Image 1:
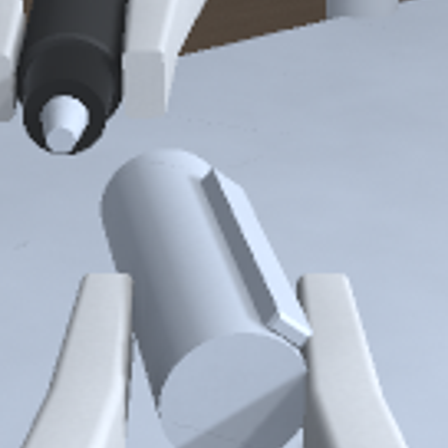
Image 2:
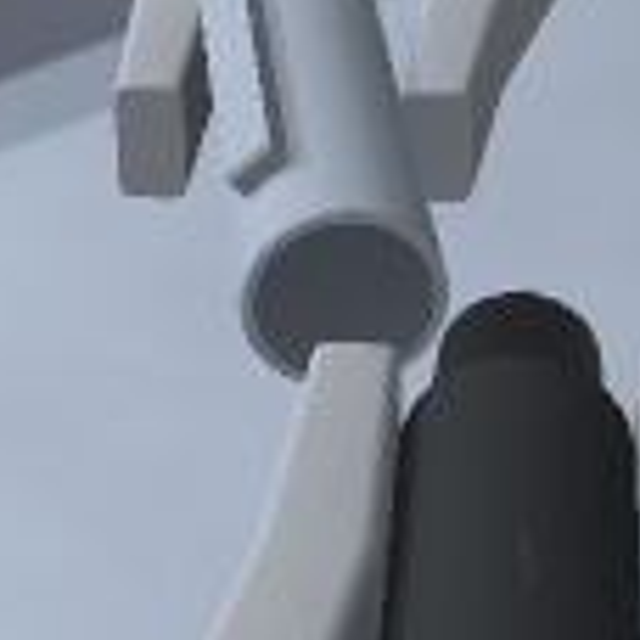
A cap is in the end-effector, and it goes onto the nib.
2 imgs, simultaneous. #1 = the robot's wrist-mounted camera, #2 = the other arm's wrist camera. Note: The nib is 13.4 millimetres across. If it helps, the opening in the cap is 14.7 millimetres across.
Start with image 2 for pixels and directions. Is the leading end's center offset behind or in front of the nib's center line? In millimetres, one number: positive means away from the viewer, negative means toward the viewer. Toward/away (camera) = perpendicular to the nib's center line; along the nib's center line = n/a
6
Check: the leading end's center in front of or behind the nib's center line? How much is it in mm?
behind, 6 mm
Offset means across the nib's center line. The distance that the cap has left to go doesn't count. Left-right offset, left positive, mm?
14 mm
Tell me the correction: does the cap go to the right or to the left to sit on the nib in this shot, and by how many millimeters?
To the right, 14 millimeters
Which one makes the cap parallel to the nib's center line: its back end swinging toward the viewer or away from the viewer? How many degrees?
away, 1 degree
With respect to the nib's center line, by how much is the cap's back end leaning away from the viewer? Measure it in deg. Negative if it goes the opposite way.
-1
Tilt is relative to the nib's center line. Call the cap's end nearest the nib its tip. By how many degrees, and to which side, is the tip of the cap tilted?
10° to the right
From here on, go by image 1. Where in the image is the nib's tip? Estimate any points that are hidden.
(60, 140)
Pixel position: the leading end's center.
(162, 205)
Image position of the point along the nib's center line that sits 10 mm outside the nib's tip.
(55, 173)
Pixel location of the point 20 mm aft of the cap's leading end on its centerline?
(189, 276)
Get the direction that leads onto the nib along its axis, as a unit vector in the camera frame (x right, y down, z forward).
[-0.01, -0.37, 0.93]
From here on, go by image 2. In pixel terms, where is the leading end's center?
(345, 302)
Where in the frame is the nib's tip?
(520, 308)
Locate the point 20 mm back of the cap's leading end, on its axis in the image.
(321, 178)
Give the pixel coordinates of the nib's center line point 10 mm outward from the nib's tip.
(522, 242)
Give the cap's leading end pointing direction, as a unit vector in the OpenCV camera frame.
[0.16, 0.43, -0.89]
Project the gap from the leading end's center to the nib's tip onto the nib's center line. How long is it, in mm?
9 mm
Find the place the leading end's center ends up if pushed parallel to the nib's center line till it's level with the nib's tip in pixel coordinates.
(336, 365)
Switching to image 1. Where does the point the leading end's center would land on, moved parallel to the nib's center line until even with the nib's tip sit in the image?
(162, 173)
